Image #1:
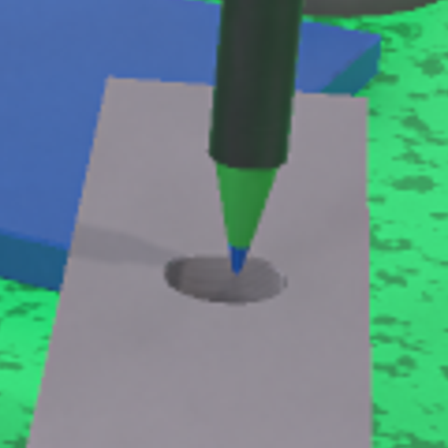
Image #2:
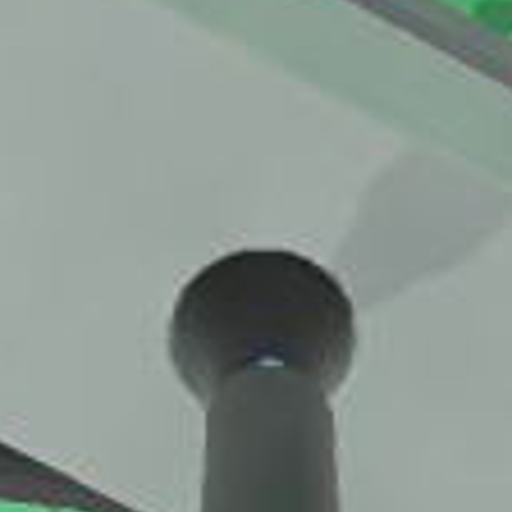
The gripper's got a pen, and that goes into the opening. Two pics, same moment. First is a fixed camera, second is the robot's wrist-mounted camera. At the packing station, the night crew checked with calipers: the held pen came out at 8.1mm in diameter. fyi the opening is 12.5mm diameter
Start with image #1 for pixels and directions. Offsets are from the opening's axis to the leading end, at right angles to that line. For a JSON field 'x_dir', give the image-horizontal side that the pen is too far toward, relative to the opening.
right
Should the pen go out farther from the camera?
No
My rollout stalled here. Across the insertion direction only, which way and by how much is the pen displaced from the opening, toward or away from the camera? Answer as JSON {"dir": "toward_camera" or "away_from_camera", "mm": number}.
{"dir": "away_from_camera", "mm": 1.2}
